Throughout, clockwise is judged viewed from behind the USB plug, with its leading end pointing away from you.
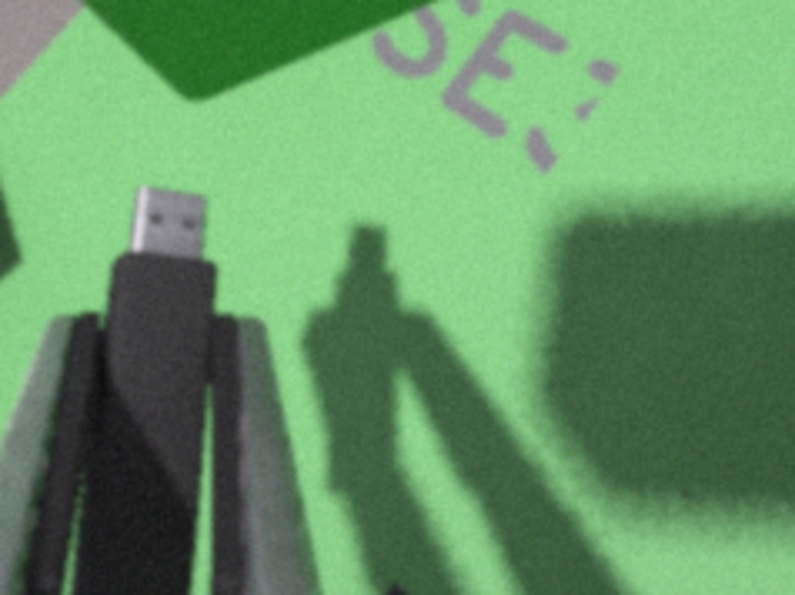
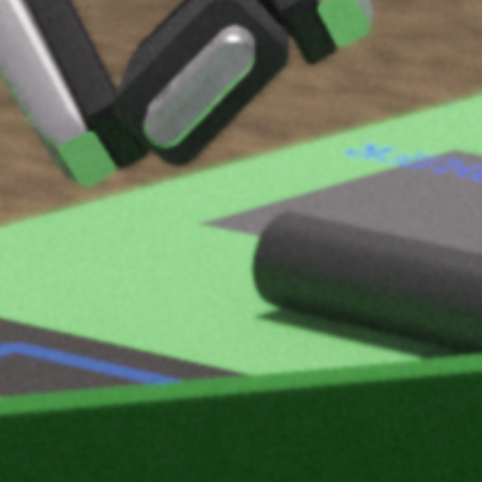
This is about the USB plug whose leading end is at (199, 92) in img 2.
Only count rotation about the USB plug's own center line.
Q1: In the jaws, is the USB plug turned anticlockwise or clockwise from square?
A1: Clockwise
